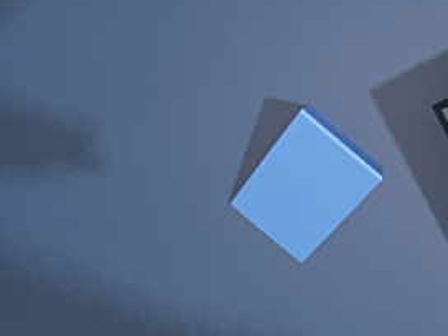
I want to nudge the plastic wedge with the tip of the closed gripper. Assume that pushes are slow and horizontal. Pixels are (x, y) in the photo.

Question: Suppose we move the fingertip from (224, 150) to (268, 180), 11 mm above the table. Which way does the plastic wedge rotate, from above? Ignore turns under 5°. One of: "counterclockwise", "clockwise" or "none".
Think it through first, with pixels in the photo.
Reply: In the photo, it goes mostly right.
The center of mass is at (314, 175).
The push's line passes below the center of mass.
Pushing right, below the center of mass, turns it counterclockwise.
Answer: counterclockwise
